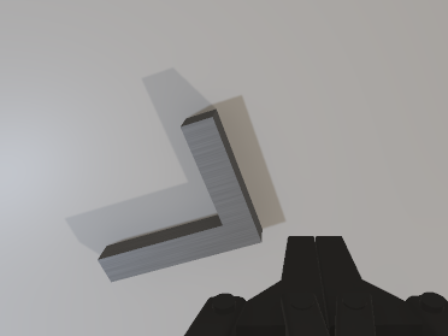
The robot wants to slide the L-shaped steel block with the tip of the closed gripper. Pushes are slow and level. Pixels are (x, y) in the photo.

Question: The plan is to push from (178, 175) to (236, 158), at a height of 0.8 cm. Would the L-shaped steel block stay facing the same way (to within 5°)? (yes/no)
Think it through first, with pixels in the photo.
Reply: In the photo, it goes mostly right.
The center of mass is at (195, 217).
The push's line passes above the center of mass.
Pushing right, above the center of mass, turns it clockwise.
Answer: no
